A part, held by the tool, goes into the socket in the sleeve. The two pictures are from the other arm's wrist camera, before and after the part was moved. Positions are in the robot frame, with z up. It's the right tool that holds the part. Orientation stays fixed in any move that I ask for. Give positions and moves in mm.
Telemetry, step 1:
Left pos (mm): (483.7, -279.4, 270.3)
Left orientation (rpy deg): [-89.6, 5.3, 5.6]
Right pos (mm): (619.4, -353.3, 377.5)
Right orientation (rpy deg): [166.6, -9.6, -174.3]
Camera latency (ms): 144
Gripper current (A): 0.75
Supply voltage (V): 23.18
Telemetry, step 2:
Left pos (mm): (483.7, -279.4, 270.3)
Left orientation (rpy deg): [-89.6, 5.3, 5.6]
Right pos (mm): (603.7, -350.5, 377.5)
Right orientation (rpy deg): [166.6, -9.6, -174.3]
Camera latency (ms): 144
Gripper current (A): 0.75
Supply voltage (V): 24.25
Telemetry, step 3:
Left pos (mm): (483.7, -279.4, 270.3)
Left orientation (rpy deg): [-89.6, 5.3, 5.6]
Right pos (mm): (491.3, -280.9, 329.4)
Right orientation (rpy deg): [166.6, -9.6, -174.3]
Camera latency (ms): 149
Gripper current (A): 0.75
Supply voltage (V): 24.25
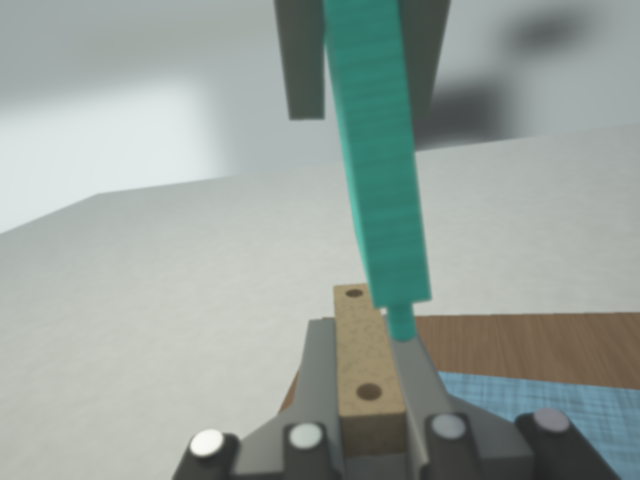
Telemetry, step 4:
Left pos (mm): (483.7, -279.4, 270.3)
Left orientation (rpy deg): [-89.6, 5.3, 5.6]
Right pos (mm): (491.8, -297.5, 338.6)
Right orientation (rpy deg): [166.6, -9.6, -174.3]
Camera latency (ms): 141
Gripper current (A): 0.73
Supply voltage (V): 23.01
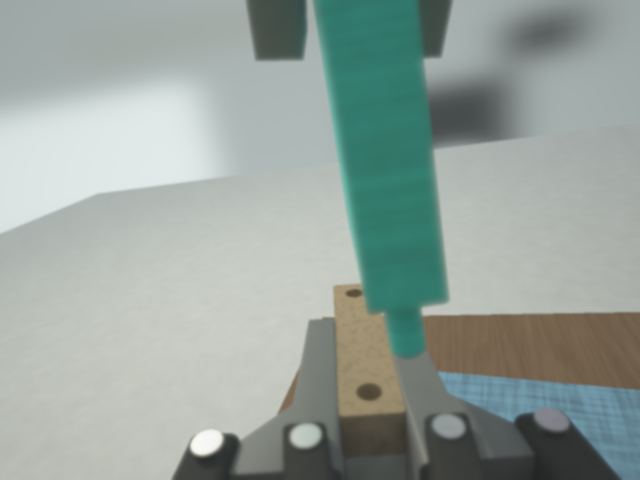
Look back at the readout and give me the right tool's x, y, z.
(491.8, -297.5, 338.6)
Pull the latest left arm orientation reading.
[-89.6, 5.3, 5.6]
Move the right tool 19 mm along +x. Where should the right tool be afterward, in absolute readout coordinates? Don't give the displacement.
(510.8, -297.5, 338.6)
